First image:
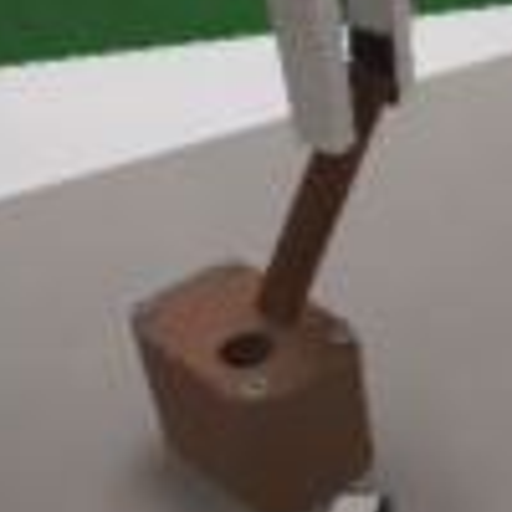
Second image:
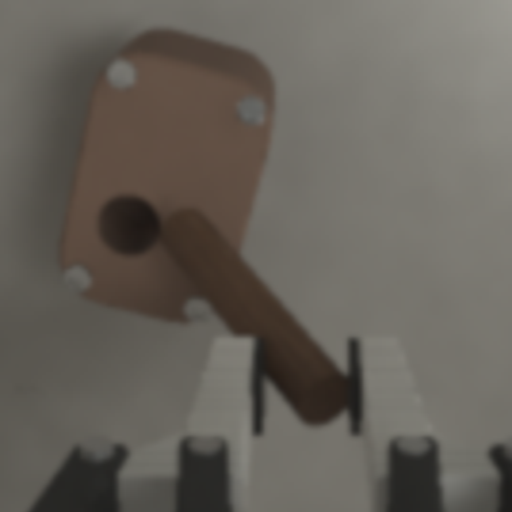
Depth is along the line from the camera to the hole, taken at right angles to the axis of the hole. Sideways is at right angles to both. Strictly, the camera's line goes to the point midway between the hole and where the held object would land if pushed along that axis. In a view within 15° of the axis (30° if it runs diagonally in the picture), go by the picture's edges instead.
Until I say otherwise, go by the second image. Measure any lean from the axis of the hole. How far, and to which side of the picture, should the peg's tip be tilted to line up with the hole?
32° to the right

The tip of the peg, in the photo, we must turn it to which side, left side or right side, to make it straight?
right

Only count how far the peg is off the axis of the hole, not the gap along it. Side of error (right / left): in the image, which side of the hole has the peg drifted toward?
Right

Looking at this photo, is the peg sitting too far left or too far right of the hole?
It's sitting too far right.

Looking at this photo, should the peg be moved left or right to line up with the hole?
It should be moved left.

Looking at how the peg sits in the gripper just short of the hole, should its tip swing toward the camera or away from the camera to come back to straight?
Its tip should swing 3° away from the camera.

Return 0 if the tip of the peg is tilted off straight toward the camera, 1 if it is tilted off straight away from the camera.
0

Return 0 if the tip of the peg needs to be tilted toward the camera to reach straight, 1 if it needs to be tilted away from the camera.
1
